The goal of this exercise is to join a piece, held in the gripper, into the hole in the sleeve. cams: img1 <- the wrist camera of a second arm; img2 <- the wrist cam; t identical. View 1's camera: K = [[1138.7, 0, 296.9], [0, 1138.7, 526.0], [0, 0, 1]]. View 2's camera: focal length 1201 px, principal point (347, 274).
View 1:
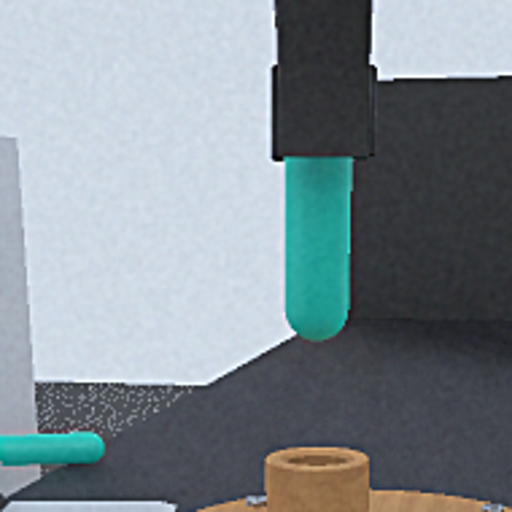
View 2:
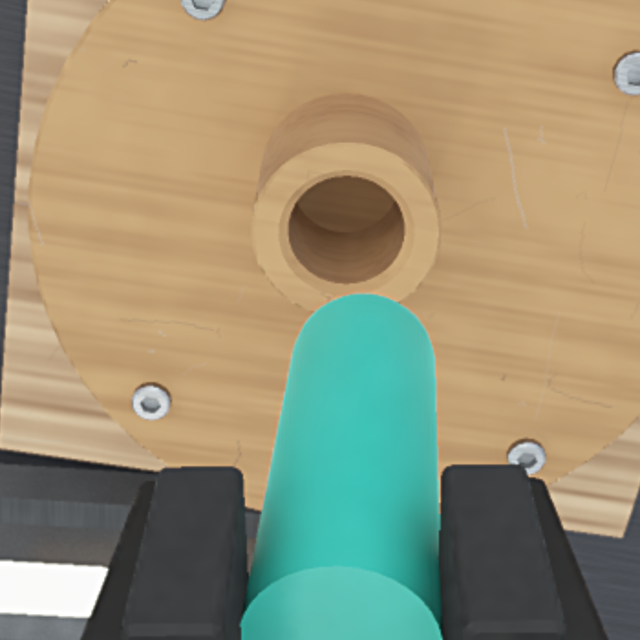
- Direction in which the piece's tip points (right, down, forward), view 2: [0.05, -0.43, 0.90]
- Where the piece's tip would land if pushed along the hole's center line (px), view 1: (316, 455)
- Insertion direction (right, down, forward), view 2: [-0.01, -0.42, 0.91]
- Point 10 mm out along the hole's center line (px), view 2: (347, 267)
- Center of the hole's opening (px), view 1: (317, 457)
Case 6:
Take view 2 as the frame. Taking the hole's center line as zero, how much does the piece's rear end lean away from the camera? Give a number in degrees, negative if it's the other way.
1
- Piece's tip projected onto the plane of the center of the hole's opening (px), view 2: (361, 232)
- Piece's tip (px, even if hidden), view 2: (365, 331)
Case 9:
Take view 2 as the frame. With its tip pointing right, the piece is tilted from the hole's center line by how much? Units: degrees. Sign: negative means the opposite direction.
4
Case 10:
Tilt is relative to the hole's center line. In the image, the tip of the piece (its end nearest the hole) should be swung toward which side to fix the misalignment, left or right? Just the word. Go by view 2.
left
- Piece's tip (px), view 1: (316, 339)
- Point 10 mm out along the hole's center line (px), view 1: (317, 415)
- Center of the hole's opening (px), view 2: (346, 234)
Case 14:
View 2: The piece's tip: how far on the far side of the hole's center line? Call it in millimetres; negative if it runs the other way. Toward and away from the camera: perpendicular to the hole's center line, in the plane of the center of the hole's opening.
0
